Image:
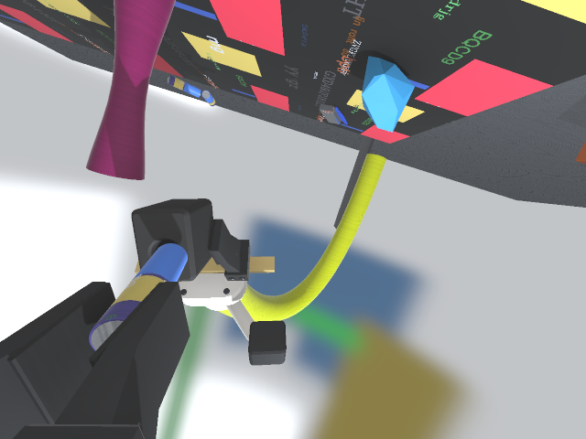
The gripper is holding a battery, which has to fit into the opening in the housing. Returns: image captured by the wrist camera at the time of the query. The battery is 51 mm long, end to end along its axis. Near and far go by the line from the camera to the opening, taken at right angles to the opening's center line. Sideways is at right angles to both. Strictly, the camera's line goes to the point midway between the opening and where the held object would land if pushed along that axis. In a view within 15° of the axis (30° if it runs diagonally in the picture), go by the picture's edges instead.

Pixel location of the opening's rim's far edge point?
(154, 263)
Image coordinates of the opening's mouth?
(166, 254)
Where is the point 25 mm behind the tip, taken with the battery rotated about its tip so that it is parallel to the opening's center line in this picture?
(140, 281)
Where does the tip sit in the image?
(171, 256)
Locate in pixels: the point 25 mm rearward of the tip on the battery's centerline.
(152, 287)
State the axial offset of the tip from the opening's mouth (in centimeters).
0.56 cm
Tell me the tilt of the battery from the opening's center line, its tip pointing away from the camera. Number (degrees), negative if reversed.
3
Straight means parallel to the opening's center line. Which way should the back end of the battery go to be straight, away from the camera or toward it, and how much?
Away from the camera, 3 degrees.
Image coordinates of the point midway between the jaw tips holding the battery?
(143, 309)
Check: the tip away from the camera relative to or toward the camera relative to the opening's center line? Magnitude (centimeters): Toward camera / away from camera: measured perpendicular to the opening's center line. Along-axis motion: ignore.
Toward, 0.52 cm
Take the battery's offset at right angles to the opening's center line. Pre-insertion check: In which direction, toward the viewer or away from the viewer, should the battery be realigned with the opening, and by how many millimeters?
Away from the viewer, 5.2 mm
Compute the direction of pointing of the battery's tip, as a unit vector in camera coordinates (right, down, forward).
[-0.20, -0.31, 0.93]
